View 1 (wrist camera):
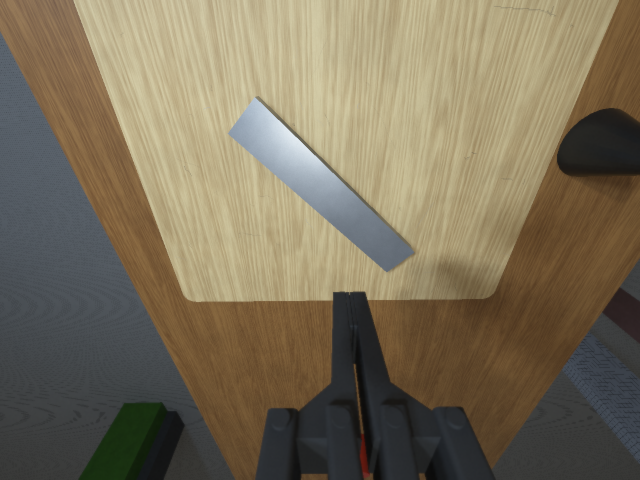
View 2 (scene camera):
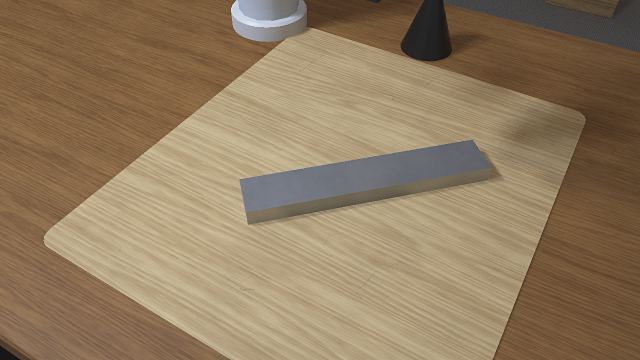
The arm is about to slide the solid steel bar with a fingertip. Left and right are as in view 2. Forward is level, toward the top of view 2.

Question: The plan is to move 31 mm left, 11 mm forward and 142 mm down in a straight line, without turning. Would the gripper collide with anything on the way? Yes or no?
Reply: No
